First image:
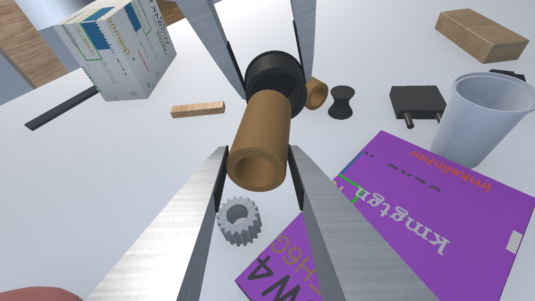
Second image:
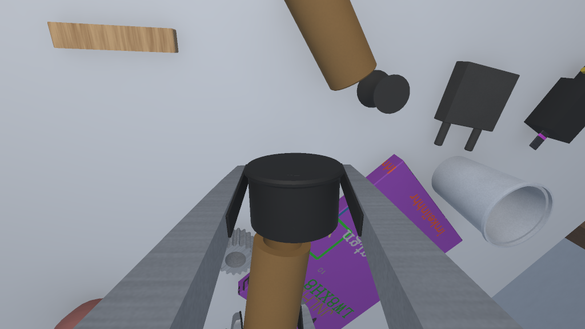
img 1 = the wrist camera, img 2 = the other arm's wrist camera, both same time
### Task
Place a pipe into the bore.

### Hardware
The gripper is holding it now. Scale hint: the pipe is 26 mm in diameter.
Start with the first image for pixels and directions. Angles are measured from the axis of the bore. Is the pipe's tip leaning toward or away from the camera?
It's leaning away from the camera.
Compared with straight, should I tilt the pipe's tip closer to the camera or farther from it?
Closer to the camera.
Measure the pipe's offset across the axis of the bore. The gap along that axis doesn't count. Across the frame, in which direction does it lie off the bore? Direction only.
left
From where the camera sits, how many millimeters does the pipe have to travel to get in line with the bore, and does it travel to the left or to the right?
5.3 mm, to the right
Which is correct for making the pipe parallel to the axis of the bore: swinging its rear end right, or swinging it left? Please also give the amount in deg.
right, 9 degrees
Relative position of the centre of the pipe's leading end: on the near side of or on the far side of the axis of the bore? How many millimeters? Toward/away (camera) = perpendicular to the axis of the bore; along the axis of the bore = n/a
far side, 1.7 mm
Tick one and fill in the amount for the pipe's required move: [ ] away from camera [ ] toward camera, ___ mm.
Toward camera, 1.7 mm
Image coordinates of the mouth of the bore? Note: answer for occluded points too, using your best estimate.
[276, 97]
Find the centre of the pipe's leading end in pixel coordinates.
[269, 110]
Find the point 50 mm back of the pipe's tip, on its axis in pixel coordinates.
[256, 168]
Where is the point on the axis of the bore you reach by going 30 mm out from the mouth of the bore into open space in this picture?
[280, 125]
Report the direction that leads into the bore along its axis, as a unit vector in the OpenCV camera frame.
[-0.04, -0.64, 0.76]
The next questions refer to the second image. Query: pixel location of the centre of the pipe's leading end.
[282, 240]
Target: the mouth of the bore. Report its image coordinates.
[294, 218]
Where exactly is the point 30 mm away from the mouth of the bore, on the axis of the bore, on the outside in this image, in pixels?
[294, 276]
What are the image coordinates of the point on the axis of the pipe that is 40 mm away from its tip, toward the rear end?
[271, 314]
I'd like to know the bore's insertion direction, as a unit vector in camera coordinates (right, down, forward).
[-0.01, -0.96, -0.29]
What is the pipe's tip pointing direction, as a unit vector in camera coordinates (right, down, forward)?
[0.14, -0.96, -0.23]
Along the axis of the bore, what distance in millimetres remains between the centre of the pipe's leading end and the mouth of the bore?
11.3 mm
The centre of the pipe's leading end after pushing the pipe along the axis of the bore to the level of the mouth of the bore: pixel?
[282, 218]
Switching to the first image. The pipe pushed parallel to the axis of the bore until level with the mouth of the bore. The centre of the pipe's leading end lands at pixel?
[268, 100]
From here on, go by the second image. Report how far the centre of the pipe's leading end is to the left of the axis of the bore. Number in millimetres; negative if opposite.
5.4
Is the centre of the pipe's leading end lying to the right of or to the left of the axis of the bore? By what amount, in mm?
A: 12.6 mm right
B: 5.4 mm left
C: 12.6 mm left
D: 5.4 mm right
B
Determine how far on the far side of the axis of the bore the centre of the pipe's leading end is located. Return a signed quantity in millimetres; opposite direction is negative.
0.9
